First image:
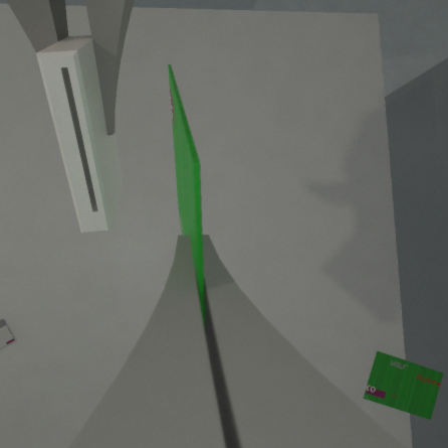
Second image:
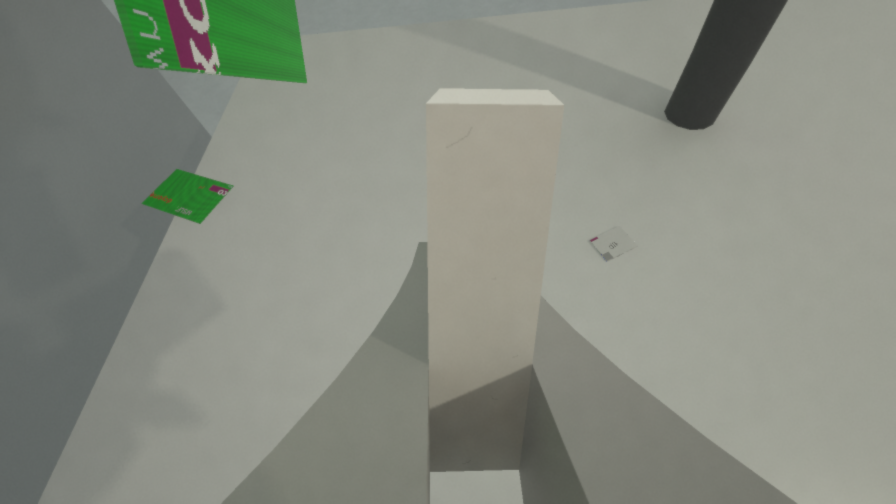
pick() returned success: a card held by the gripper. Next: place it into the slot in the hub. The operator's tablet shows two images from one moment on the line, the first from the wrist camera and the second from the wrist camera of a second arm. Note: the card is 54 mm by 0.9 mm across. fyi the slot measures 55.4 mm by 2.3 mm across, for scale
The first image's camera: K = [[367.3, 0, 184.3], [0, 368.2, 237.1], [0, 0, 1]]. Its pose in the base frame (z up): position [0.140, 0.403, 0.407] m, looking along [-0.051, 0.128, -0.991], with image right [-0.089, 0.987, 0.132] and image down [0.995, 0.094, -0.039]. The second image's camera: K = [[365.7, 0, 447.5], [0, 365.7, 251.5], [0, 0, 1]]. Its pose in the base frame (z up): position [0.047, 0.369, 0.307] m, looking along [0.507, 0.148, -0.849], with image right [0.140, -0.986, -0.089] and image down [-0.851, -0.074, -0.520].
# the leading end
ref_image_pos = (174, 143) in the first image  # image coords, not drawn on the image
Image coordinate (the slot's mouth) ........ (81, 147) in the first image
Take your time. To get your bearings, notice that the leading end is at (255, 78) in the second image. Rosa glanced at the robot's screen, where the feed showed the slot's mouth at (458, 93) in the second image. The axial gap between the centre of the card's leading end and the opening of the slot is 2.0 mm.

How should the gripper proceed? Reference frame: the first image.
Move the card 33.1 mm left and 11.3 mm away from the camera. Then guide it straight in.
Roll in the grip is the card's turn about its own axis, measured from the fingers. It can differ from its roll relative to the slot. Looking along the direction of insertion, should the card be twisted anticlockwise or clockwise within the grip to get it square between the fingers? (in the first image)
clockwise
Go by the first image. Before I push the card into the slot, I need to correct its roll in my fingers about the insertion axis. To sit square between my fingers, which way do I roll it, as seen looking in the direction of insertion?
Clockwise
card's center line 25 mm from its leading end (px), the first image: (179, 170)
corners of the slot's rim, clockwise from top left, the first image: (60, 68), (67, 67), (98, 211), (92, 211)
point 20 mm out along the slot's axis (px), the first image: (70, 169)
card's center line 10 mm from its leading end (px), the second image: (241, 9)
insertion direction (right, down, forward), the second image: [-0.01, 0.92, 0.38]
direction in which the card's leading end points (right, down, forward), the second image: [0.01, 0.92, 0.39]
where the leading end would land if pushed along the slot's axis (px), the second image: (257, 91)
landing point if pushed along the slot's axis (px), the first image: (174, 141)
